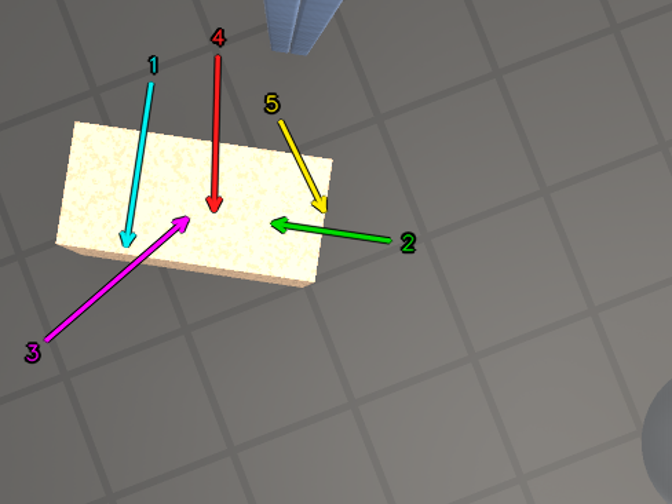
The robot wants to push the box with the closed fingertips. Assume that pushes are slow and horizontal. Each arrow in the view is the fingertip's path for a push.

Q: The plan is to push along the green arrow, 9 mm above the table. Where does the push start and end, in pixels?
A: From [389, 240] to [273, 223]

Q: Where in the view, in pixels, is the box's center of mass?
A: [197, 210]

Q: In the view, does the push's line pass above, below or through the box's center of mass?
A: Through it

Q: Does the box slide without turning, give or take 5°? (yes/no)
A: yes
